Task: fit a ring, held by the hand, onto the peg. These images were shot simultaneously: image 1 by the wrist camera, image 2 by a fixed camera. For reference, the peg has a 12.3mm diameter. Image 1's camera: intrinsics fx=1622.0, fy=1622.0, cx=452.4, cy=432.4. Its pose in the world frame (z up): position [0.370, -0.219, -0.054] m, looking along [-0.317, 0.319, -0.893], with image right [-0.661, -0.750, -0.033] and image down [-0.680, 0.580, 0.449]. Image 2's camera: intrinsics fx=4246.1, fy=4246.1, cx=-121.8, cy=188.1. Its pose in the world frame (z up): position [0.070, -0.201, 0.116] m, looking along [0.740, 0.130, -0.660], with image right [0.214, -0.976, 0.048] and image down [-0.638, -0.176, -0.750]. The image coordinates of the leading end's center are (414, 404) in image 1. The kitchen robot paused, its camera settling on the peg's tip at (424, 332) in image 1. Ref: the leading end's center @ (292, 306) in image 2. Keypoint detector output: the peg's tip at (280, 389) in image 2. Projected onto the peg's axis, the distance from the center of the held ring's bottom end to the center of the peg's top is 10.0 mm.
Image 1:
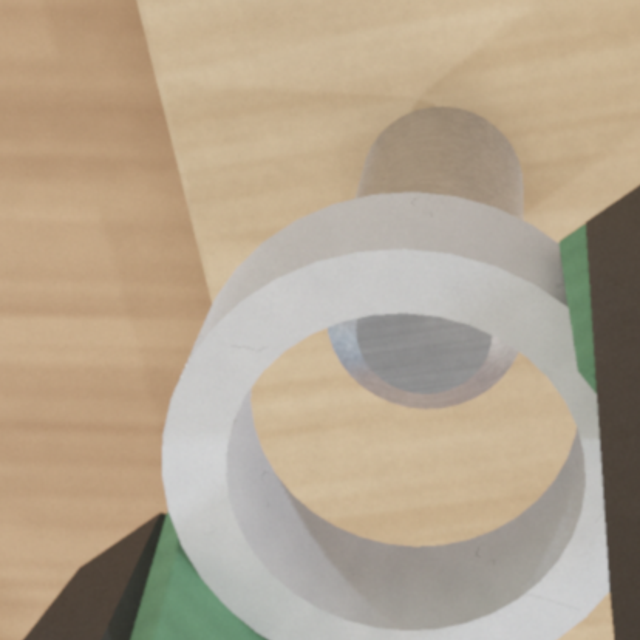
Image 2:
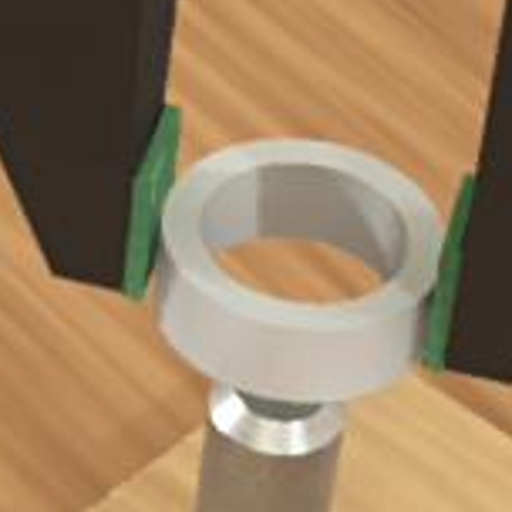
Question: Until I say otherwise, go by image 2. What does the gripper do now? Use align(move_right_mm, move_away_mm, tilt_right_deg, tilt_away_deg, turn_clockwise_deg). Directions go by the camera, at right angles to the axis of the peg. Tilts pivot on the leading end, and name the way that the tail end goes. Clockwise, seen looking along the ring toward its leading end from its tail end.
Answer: align(0.0, 0.0, 0, 0, 0)
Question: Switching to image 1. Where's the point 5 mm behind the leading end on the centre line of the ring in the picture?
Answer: (409, 446)
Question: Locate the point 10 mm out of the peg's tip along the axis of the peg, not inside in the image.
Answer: (415, 403)
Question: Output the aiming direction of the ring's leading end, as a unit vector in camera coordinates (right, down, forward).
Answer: [0.03, -0.45, 0.89]
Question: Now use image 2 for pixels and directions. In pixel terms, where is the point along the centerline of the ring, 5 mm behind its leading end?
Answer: (299, 264)
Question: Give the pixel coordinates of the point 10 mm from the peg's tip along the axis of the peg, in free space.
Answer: (293, 306)
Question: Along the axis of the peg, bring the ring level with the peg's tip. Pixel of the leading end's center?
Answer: (279, 389)
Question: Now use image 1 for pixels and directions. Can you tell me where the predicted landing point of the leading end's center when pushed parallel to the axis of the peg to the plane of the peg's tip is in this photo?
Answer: (423, 332)
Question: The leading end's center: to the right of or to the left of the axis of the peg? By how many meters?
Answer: 0.0000 m
